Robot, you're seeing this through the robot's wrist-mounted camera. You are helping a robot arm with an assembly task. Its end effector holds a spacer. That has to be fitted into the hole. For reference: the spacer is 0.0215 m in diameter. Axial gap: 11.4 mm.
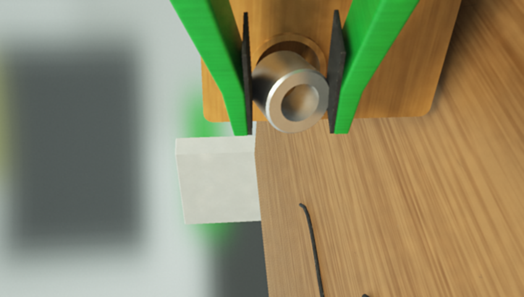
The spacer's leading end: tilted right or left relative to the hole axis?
Left
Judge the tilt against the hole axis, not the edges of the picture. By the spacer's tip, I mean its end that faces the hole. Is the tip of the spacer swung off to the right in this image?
No.
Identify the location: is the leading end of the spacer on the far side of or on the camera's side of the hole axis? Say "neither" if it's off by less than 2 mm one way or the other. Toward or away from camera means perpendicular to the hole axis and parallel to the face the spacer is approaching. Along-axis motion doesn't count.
Camera's side
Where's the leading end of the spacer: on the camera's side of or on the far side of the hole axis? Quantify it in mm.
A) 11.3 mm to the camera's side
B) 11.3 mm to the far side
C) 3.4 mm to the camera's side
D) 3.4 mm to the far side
C
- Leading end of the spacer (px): [279, 82]
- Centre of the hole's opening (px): [287, 71]
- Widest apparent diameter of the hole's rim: 66 px
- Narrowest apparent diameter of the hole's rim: 58 px
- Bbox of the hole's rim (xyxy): [255, 40, 320, 100]
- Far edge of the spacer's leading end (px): [287, 108]
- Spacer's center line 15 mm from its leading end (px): [298, 101]
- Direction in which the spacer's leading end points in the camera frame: [-0.35, -0.51, 0.78]
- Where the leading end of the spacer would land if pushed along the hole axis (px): [275, 66]
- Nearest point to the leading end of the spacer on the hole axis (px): [292, 87]
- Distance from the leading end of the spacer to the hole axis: 4.9 mm
